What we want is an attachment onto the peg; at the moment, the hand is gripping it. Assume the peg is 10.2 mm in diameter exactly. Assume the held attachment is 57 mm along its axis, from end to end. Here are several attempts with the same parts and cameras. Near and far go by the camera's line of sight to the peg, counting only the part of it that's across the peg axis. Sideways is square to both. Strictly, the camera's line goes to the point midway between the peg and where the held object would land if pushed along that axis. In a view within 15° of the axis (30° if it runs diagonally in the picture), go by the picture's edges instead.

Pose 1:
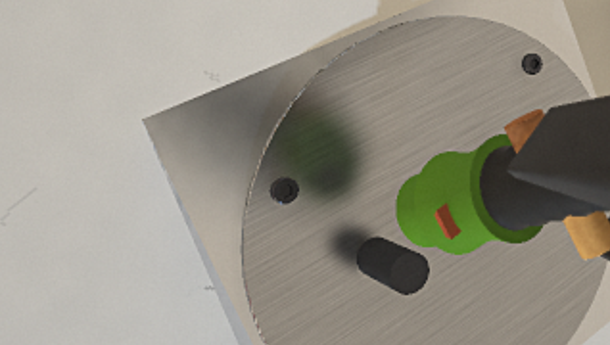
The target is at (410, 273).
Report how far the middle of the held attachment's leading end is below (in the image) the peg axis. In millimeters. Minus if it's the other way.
-14.7

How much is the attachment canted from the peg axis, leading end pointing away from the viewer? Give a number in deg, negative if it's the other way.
-4.5

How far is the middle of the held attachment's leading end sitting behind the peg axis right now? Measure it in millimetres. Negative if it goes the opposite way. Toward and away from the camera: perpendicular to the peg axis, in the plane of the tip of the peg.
-8.6
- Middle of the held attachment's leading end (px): (426, 210)

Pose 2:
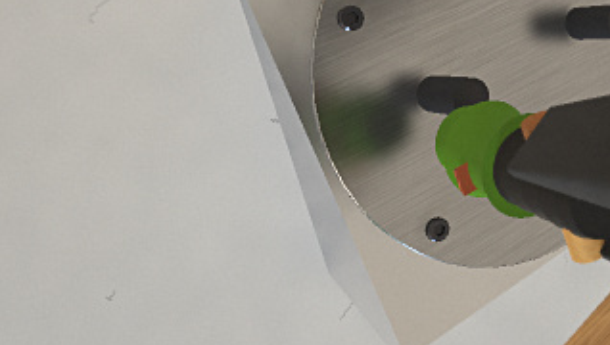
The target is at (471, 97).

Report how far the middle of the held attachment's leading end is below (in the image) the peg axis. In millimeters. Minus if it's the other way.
10.6

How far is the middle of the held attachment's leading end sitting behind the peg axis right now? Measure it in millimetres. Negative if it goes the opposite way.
-1.2
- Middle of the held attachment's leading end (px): (467, 140)

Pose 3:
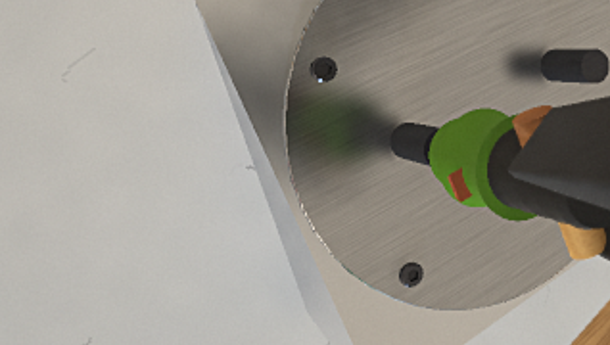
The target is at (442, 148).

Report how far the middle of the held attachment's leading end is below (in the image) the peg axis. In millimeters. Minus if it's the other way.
0.0

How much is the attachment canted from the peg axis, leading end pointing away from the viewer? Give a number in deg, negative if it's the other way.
0.0

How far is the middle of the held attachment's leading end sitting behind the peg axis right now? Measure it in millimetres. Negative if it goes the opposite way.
0.0
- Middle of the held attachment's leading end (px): (461, 152)

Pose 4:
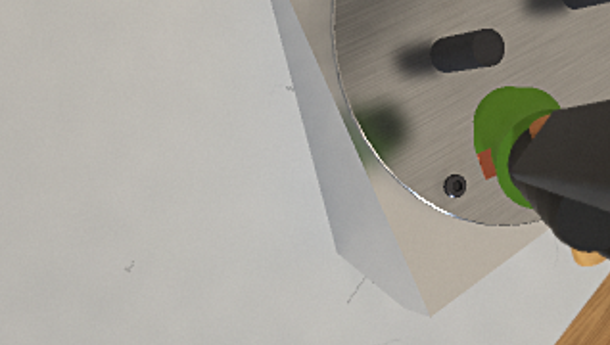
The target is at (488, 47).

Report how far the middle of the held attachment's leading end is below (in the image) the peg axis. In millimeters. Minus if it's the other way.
18.8

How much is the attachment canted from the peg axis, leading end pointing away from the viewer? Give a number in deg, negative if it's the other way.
18.8

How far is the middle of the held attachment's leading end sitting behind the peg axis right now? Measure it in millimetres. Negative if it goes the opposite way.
-3.7
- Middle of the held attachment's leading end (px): (506, 118)

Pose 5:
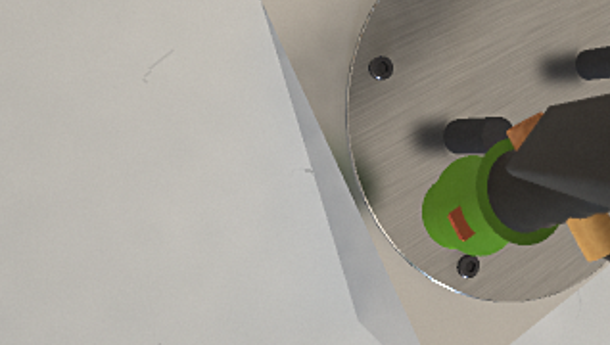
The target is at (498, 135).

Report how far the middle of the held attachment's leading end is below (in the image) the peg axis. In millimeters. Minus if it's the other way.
19.9

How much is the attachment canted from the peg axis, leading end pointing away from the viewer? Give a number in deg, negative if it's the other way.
-1.3

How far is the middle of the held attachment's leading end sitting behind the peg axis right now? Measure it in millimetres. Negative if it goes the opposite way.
-17.5
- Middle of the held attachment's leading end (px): (453, 212)

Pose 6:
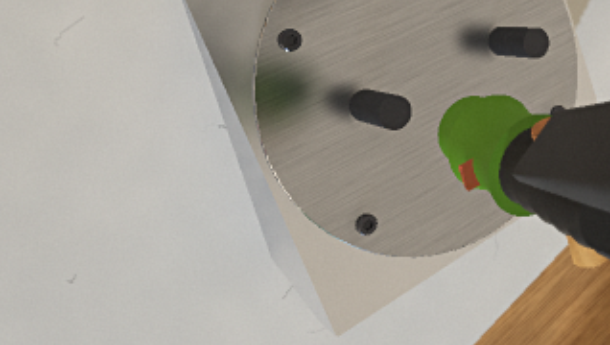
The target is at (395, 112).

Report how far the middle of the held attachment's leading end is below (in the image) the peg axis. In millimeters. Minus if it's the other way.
-0.2

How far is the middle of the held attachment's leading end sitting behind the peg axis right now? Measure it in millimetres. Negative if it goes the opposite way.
-0.4
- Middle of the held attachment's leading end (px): (469, 129)

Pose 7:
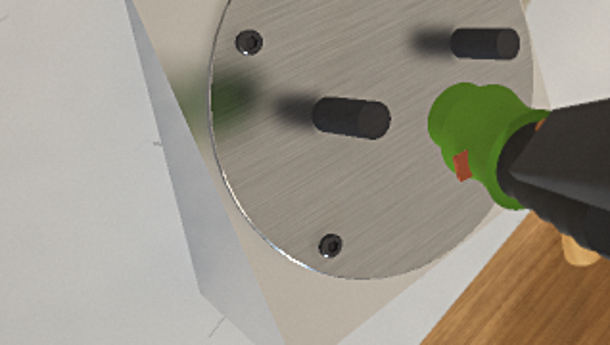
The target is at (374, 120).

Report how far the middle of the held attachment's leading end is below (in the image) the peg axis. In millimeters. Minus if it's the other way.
-3.7

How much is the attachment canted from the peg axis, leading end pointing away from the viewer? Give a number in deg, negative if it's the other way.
5.5

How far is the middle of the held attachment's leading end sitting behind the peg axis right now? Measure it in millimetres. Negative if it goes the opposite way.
1.8
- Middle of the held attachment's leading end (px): (458, 115)

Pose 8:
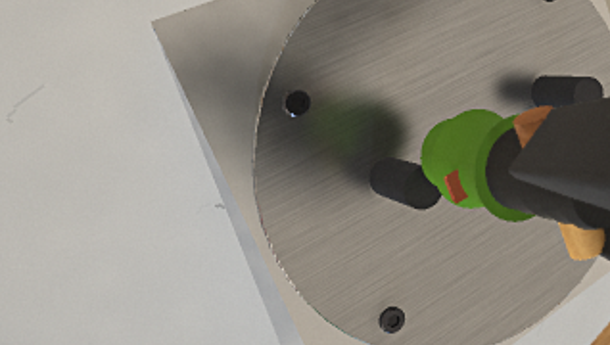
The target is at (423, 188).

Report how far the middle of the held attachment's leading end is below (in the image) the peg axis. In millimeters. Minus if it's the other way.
-9.6

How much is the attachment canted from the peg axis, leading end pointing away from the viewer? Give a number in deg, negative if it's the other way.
-3.2

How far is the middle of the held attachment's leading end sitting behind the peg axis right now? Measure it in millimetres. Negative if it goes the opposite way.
4.2
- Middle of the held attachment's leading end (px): (452, 153)
